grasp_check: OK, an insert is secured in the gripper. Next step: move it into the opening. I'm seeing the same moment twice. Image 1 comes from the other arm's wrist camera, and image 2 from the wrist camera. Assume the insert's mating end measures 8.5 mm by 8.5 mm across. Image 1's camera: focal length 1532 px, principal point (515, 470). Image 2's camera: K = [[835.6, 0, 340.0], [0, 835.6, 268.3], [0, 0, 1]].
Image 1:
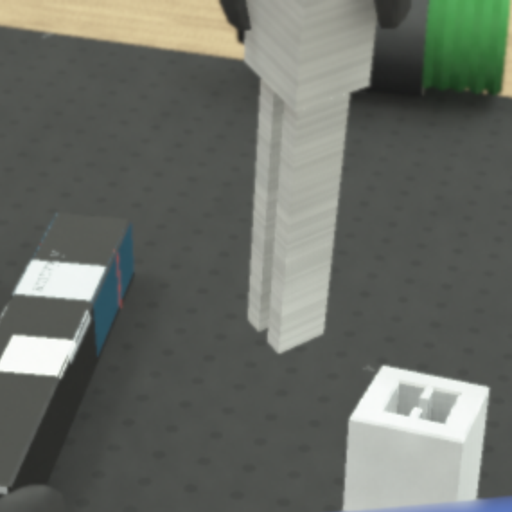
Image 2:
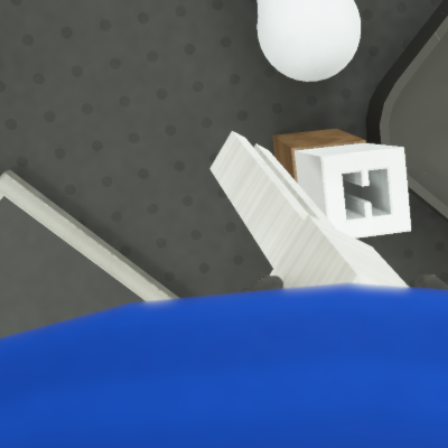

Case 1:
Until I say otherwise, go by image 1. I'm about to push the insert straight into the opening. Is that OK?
Not yet. Swing the insert's tail end 2.7° left and 18.3° to the far side, pivoting on its leading end. Twist it 35.5° counterclockwise, as seen from its tail end. Shift the insert 21 mm right and 16 mm to the near side. Then slide it straight in.
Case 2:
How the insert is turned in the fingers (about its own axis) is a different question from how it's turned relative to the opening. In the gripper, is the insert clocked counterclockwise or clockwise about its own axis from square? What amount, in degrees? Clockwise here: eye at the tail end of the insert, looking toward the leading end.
35.0° clockwise
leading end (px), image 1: (285, 328)
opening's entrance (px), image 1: (421, 401)
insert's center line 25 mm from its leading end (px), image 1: (295, 208)
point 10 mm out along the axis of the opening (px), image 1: (426, 342)
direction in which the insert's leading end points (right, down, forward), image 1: [-0.17, 0.62, 0.76]
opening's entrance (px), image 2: (367, 194)
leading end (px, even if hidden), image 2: (238, 158)
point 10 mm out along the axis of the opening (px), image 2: (378, 198)
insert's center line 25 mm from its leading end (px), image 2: (274, 205)
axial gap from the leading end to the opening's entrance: 2 mm
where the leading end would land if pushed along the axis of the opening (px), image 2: (238, 158)
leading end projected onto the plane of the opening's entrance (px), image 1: (285, 339)
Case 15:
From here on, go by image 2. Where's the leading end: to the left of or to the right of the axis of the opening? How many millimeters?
26 mm left
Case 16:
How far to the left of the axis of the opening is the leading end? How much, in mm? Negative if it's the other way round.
26
